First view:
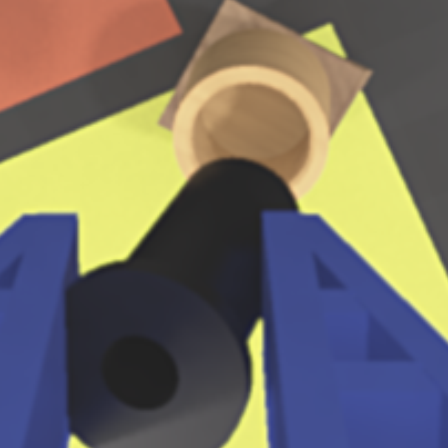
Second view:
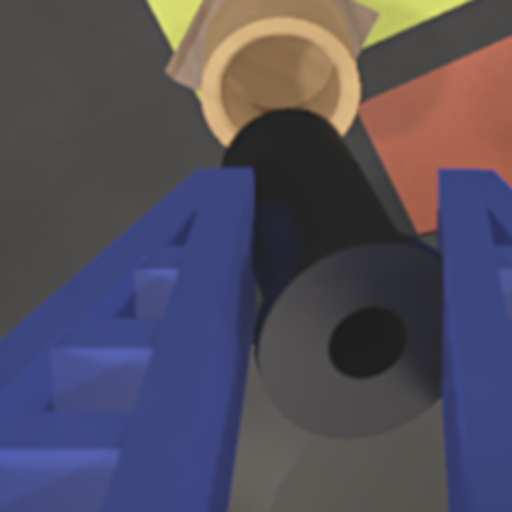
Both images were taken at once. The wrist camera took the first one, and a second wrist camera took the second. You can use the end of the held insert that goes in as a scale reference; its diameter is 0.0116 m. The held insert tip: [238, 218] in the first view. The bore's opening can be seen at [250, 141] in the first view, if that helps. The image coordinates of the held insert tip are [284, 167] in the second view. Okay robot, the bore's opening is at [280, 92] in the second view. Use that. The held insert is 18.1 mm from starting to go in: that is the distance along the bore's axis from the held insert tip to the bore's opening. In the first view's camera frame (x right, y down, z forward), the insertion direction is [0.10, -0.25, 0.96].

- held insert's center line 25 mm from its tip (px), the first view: [153, 351]
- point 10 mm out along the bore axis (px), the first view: [243, 179]
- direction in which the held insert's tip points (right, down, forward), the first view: [0.27, -0.22, 0.94]
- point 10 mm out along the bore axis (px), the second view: [283, 133]
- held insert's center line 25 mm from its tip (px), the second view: [356, 318]
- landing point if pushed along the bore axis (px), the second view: [279, 90]
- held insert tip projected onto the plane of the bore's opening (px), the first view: [251, 143]

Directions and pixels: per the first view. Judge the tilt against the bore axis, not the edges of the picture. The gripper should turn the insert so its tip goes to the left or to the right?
So the tip goes to the left.

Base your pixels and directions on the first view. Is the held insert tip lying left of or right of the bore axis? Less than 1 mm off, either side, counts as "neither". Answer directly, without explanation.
neither

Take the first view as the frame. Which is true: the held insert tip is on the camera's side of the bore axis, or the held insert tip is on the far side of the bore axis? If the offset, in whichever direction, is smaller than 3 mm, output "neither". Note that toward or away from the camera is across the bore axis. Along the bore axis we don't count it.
neither
